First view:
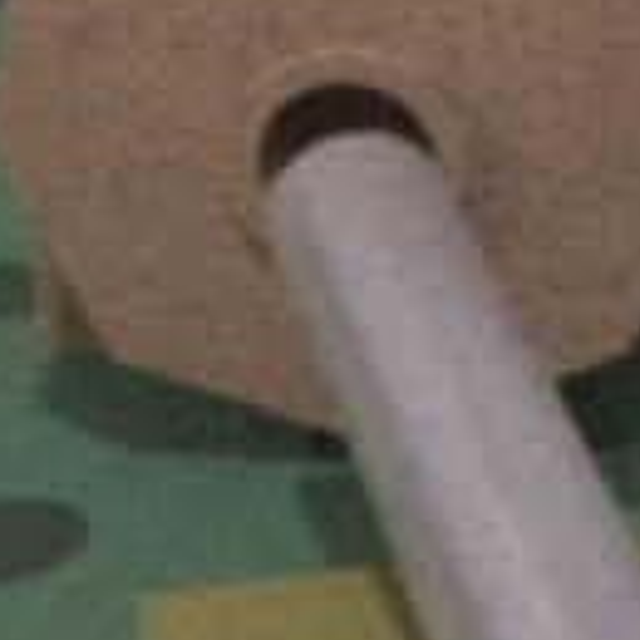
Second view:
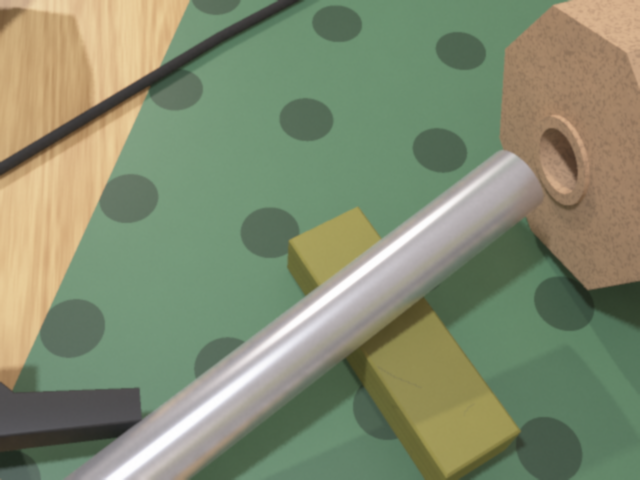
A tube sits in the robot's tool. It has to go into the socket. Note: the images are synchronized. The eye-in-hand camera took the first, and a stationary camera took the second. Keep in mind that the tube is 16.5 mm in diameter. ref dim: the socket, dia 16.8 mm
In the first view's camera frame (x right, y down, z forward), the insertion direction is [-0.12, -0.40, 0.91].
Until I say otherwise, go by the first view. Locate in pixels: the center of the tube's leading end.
x=355, y=212

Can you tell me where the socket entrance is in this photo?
x=346, y=165

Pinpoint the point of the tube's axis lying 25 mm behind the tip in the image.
x=428, y=368

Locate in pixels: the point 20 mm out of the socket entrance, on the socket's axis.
x=329, y=250

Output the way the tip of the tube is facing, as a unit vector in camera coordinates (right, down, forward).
[-0.40, -0.52, 0.75]

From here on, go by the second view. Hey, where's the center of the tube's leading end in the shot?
x=518, y=178

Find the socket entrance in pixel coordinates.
x=557, y=161

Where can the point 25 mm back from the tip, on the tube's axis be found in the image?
x=440, y=238

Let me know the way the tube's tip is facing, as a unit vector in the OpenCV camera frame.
[0.79, -0.58, 0.20]

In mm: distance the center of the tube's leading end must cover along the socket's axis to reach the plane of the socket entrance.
11.9 mm

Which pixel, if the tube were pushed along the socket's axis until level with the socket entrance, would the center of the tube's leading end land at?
x=561, y=165

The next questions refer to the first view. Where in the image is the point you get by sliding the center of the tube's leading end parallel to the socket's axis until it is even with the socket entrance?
x=364, y=163

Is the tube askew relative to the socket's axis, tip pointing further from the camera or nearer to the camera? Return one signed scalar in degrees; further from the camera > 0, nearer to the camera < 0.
-5.7

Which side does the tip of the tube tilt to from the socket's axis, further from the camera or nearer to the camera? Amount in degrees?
Nearer, 5.7 degrees

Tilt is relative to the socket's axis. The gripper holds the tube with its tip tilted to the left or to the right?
The tip is tilted to the left.

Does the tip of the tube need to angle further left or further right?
Further right
